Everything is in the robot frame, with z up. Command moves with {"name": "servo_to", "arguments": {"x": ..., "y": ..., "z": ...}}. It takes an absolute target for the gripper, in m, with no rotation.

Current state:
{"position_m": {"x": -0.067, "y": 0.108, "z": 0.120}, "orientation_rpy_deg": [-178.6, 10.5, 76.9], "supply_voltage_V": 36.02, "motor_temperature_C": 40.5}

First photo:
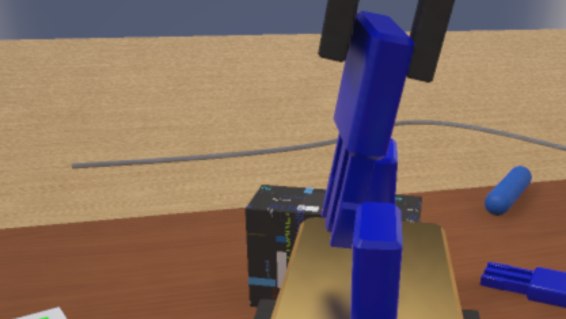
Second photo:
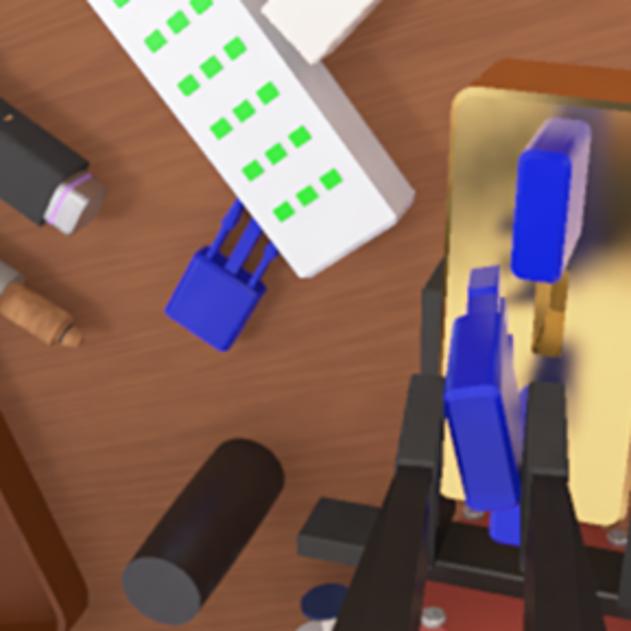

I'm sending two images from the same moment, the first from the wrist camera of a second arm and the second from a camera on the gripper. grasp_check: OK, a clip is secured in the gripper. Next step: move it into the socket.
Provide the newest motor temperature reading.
40.5 C
